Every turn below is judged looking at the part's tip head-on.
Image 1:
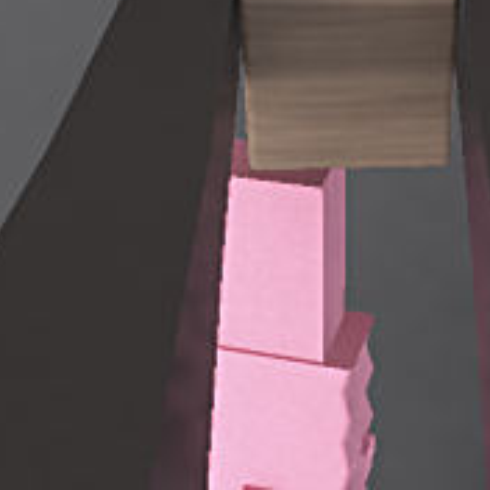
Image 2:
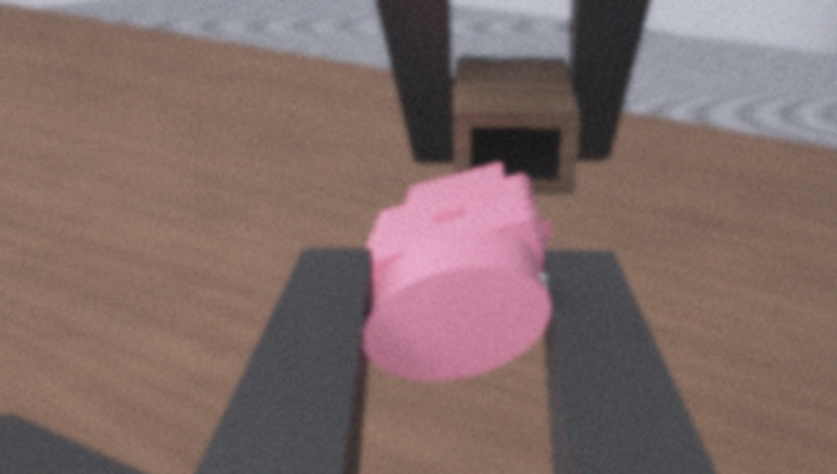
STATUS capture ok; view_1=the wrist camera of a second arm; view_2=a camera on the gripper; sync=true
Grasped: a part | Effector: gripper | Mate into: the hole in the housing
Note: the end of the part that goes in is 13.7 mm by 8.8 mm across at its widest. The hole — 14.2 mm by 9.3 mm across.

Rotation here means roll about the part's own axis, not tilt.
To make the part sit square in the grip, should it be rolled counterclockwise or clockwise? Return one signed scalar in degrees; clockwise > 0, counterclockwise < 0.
-16
